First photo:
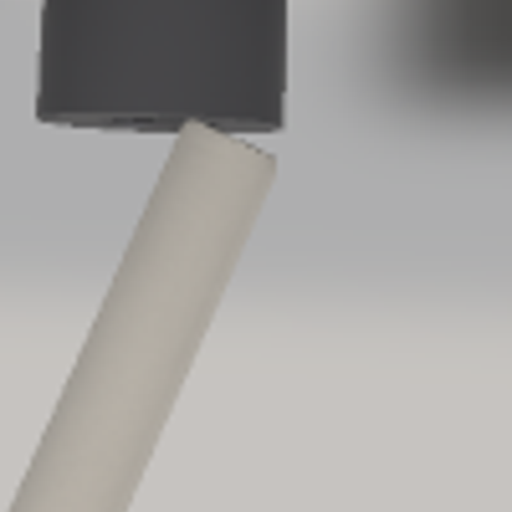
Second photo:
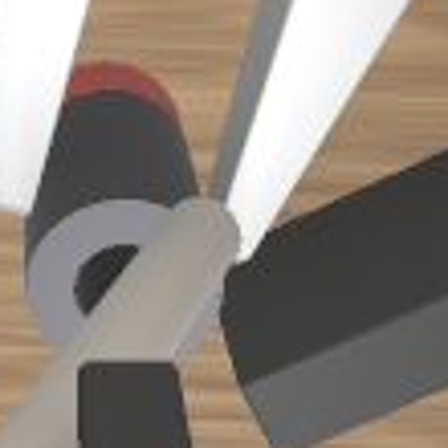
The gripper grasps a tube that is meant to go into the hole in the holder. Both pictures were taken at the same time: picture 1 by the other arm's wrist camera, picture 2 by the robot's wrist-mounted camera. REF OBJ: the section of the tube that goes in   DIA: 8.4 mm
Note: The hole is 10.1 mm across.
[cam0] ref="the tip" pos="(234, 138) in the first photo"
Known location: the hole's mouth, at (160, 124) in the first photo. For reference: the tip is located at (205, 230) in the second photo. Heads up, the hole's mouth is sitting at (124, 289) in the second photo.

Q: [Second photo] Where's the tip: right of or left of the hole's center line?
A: right
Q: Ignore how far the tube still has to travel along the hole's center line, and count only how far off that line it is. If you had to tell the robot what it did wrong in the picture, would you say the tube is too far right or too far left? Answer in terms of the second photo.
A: I'd say it's too far right.
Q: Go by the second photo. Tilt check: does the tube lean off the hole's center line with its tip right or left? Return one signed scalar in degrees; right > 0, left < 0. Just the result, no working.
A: 23
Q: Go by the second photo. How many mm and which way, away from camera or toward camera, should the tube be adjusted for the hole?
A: 6.1 mm away from the camera.
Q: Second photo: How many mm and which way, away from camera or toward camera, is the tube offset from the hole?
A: 6.1 mm toward the camera.
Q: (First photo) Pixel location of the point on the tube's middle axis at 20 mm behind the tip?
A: (129, 372)
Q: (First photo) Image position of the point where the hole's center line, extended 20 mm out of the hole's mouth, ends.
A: (150, 362)
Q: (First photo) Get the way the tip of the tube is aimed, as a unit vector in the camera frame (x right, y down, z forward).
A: [0.41, -0.91, 0.07]
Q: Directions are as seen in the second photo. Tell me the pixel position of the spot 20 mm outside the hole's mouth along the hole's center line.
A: (137, 387)
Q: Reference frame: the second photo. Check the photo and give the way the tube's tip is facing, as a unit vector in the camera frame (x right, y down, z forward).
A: [0.42, -0.32, 0.85]
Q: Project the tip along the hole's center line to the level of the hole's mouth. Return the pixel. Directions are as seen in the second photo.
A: (203, 223)
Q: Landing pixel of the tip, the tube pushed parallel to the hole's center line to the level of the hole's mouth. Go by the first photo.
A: (234, 117)
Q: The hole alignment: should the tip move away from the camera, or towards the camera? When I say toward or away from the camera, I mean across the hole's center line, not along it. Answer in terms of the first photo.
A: away
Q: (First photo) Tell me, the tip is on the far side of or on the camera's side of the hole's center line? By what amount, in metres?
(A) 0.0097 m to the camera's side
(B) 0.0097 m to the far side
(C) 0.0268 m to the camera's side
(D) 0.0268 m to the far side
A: A
